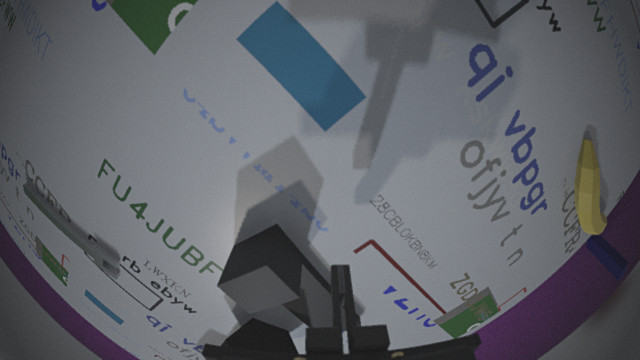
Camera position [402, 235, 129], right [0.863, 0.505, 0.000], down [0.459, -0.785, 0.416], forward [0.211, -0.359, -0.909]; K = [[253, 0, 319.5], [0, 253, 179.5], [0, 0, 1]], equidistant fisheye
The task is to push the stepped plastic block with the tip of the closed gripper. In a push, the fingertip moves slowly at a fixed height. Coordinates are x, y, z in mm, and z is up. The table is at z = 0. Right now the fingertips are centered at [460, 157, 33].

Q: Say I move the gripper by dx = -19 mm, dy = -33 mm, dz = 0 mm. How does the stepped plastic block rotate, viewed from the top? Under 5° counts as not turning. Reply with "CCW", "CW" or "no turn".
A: CCW

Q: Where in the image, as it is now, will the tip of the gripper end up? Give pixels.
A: [281, 292]

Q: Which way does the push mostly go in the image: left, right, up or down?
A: left
